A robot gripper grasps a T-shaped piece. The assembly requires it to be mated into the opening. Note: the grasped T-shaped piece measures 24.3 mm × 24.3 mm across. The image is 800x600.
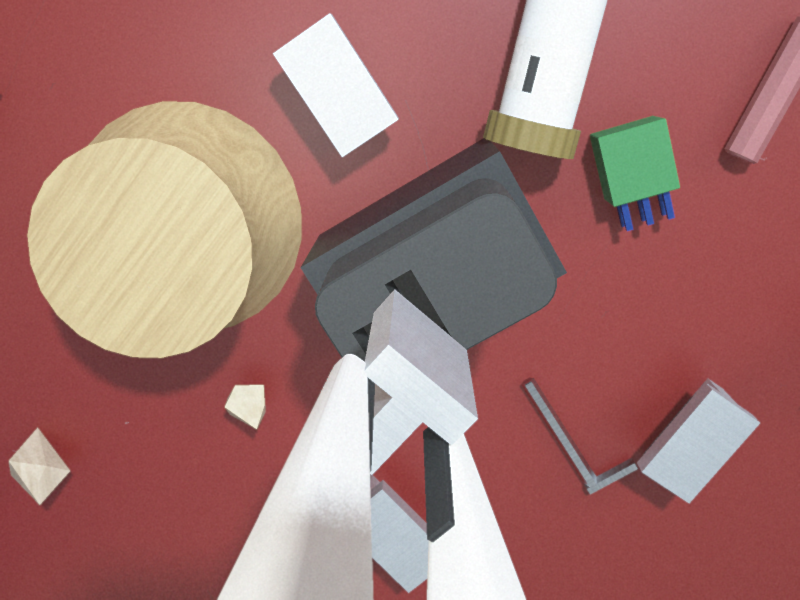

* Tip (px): (399, 353)
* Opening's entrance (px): (395, 325)
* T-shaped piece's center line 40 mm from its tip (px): (395, 417)
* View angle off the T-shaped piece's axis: 20°
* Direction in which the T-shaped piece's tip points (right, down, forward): [0.02, -0.27, 0.96]
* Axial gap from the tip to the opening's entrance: 37.5 mm
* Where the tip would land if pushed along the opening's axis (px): (402, 311)

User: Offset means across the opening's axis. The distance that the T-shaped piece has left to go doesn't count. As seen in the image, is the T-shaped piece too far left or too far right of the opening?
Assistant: Too far right

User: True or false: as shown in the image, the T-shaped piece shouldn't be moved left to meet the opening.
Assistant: False

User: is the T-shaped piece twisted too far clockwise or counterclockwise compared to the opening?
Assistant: counterclockwise

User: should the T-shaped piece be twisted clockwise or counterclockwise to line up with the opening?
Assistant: clockwise

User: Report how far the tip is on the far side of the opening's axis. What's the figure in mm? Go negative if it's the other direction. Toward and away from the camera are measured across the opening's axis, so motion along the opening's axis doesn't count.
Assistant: -4.4

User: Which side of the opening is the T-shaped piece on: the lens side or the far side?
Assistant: the lens side
